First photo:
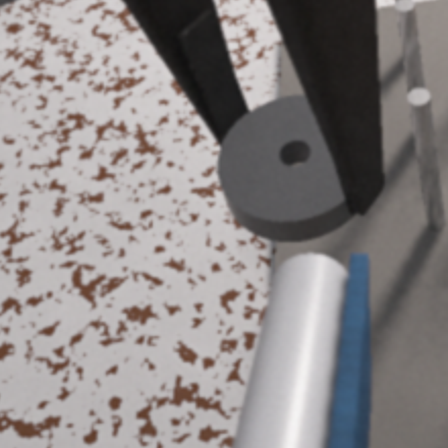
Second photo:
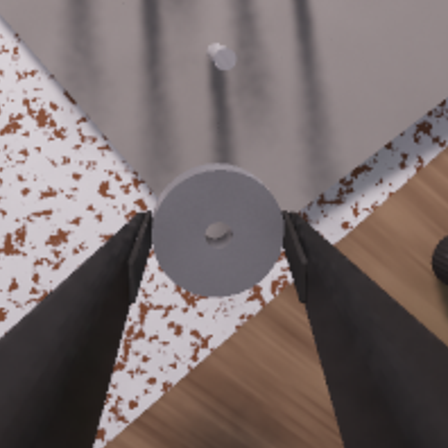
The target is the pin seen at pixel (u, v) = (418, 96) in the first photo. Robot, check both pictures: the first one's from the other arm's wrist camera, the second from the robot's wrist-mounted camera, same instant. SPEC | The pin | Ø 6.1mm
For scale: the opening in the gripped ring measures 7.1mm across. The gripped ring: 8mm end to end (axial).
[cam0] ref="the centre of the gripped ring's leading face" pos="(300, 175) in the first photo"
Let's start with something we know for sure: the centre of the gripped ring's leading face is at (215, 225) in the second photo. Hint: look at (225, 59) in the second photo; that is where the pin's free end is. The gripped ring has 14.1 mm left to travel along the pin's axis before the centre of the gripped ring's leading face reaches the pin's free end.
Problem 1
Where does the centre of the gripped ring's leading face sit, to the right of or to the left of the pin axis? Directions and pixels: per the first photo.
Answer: left

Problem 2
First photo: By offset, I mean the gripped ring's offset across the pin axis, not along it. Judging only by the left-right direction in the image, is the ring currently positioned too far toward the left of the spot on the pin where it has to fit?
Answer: Yes

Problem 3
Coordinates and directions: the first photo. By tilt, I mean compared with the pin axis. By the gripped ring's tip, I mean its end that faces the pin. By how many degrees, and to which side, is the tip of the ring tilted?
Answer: 3° to the left

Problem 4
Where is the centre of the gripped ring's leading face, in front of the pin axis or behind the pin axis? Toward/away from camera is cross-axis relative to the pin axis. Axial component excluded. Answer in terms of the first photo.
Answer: in front
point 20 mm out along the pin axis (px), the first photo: (411, 43)
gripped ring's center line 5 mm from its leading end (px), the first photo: (297, 162)
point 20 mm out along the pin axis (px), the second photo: (230, 63)
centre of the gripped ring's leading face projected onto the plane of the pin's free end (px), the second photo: (213, 211)
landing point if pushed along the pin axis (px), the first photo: (311, 211)

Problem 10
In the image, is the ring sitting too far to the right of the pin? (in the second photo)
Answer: No

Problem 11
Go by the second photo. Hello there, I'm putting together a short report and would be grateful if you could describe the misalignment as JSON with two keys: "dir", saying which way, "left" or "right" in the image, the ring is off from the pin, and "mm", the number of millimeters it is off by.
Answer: {"dir": "left", "mm": 3}
